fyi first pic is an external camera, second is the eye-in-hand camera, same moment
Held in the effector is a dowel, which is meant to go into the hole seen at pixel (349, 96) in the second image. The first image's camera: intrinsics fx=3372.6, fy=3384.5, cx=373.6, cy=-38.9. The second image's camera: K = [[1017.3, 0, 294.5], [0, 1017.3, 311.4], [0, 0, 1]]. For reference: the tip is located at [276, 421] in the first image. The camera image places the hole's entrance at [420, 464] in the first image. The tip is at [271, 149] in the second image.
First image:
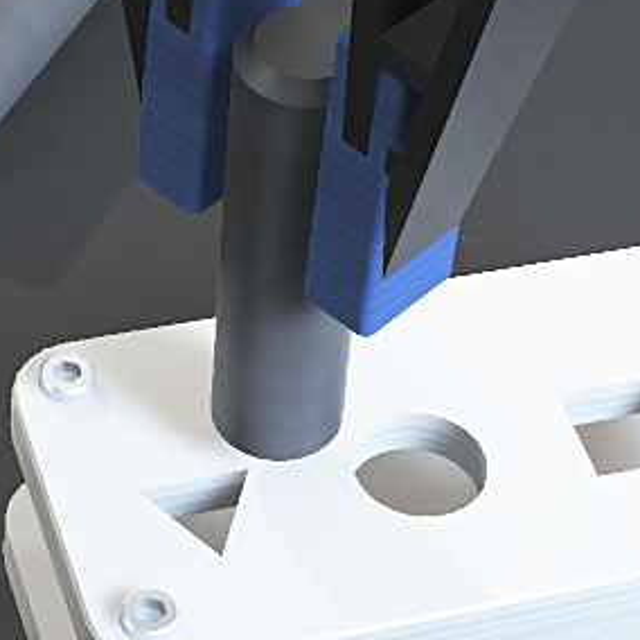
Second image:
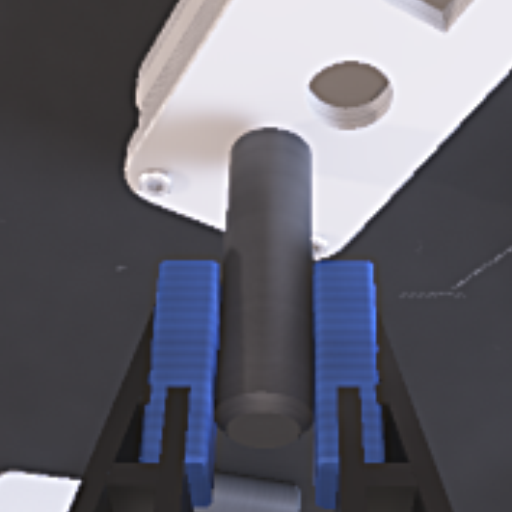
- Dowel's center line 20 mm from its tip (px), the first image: [288, 275]
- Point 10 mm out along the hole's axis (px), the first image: [432, 392]
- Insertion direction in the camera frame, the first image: [-0.11, 0.76, 0.64]
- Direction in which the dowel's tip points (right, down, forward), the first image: [-0.07, 0.75, 0.66]
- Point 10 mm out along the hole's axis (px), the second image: [351, 142]
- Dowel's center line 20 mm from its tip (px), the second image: [268, 251]
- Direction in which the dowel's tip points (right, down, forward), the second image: [0.01, -0.81, 0.59]
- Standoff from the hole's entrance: 3 mm
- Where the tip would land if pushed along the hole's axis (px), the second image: [271, 137]
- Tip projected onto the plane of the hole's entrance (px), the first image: [273, 441]
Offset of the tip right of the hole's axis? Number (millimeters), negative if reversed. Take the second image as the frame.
-12
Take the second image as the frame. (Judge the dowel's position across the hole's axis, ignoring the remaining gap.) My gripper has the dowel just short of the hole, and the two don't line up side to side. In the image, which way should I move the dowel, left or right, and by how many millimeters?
Right, 12 mm
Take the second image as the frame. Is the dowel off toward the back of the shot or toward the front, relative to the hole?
Toward the back
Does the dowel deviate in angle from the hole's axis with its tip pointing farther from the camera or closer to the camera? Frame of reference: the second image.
Closer
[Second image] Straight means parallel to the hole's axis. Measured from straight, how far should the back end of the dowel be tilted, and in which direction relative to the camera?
2°, toward the camera
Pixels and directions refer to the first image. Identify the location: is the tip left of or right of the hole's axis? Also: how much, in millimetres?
14 mm left
